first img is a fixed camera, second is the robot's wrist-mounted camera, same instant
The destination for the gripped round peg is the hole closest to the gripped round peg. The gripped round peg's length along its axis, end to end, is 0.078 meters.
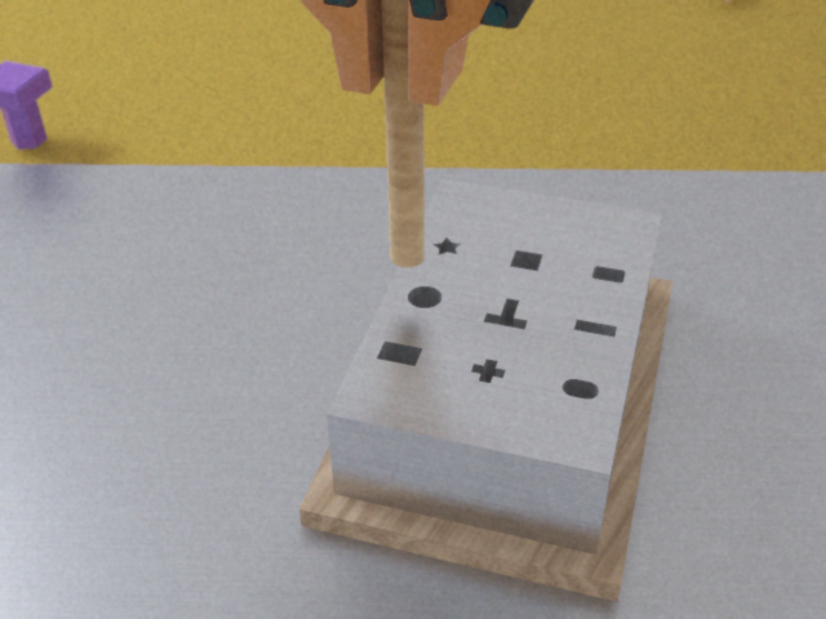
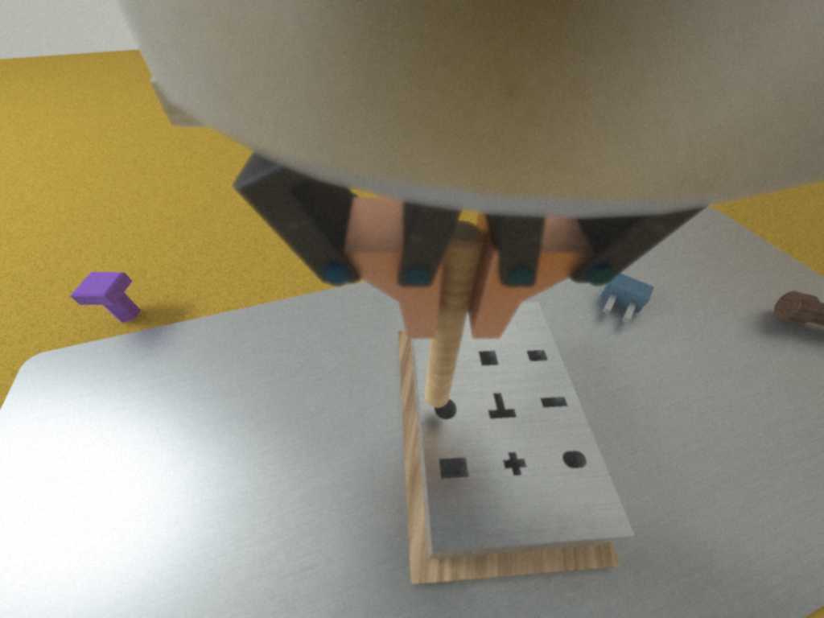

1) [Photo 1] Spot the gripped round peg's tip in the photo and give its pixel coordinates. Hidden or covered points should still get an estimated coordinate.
(407, 259)
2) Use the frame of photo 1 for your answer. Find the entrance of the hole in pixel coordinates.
(424, 297)
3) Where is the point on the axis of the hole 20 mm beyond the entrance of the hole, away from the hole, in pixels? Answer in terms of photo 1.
(424, 237)
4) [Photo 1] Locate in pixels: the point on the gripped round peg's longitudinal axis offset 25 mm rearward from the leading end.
(405, 179)
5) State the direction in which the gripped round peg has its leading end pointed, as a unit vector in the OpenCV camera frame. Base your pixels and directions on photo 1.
[0.01, 0.76, 0.66]
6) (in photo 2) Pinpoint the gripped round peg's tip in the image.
(436, 397)
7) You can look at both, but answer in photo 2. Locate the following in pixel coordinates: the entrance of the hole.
(445, 408)
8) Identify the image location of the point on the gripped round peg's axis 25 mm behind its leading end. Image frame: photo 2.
(442, 363)
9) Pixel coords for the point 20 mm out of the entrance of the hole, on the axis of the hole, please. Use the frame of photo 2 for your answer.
(450, 385)
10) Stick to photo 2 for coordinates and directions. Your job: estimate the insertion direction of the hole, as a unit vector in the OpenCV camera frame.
[-0.01, 0.64, 0.76]
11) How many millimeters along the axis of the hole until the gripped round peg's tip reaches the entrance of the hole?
12.2 mm
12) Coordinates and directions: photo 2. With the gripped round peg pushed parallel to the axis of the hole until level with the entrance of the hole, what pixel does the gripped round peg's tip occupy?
(434, 410)
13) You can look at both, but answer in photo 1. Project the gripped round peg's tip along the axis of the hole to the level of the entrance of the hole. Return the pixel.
(408, 295)
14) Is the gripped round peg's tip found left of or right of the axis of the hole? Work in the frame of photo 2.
left
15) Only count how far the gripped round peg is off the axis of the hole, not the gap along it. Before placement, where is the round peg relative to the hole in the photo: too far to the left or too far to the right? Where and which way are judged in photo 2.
It's too far to the left.
